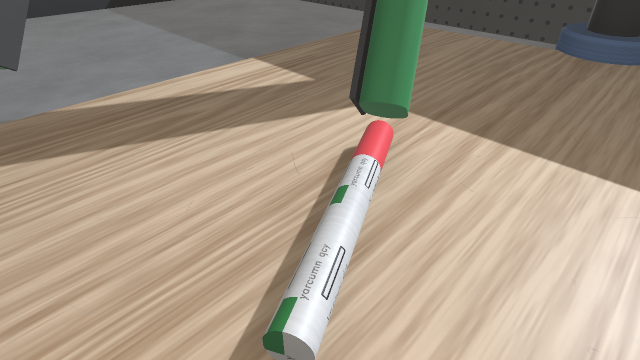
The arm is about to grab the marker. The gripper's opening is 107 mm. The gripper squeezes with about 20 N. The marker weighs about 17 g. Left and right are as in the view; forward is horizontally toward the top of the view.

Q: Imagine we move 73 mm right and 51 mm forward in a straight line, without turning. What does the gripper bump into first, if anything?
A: Nothing
